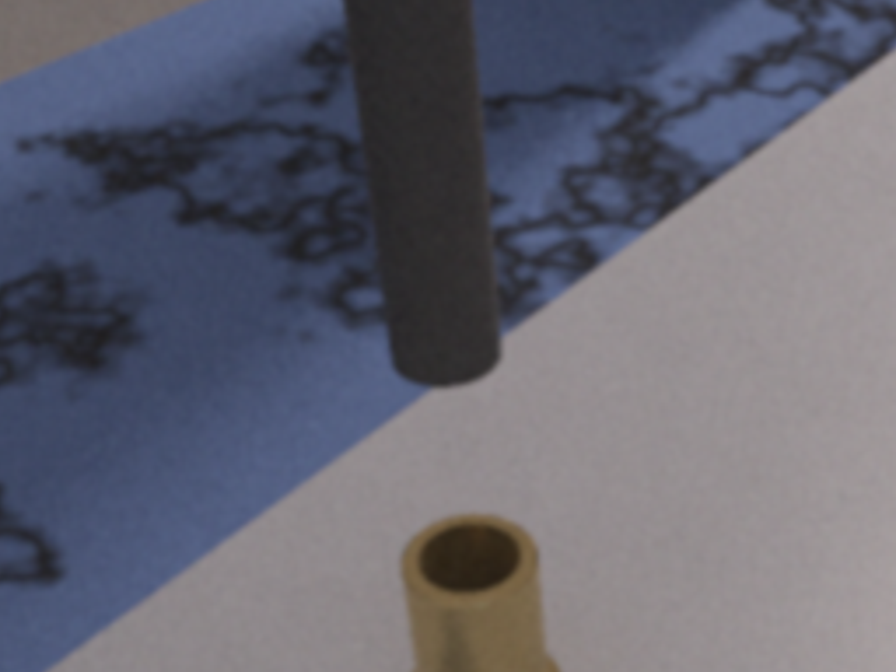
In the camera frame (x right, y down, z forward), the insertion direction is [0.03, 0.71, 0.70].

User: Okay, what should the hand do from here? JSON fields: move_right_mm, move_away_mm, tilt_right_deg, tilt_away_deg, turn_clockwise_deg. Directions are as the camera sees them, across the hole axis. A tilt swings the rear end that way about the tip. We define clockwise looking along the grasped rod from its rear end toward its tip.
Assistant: {"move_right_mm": 0.0, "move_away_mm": -0.1, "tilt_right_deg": 0, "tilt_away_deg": 0, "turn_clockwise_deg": 0}
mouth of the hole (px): (469,557)
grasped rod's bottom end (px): (446,353)
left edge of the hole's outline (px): (417,563)
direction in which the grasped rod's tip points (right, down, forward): [0.03, 0.71, 0.70]
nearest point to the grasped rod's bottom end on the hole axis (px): (446,354)
